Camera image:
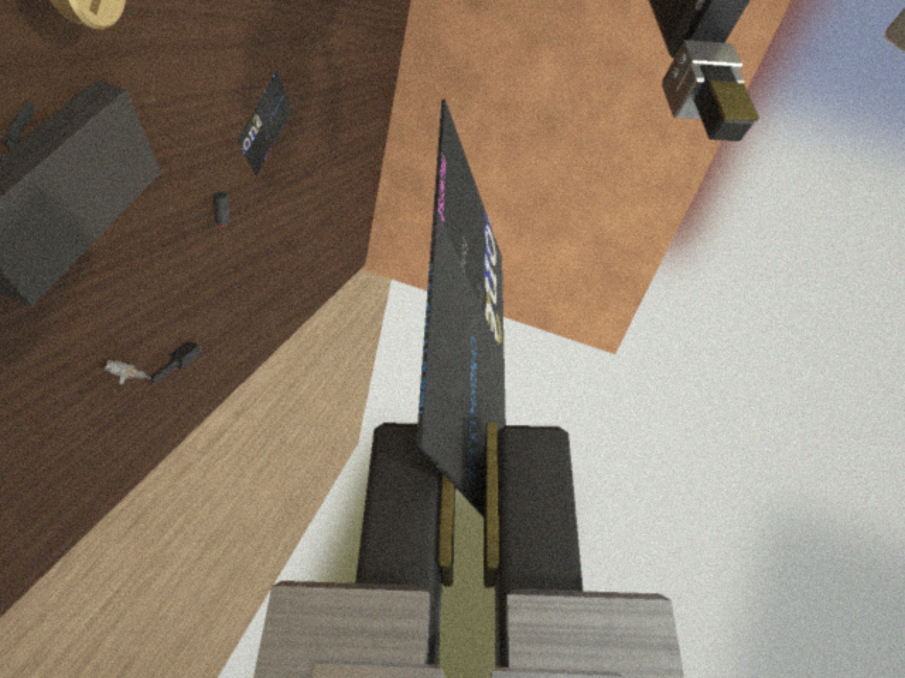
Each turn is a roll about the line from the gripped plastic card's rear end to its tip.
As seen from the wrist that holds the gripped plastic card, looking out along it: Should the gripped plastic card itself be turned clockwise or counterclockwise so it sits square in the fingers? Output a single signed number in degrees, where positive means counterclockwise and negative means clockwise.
-17.0
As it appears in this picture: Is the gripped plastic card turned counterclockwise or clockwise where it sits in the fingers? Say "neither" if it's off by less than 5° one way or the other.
counterclockwise
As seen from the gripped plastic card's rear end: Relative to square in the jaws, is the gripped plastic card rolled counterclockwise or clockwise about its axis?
counterclockwise
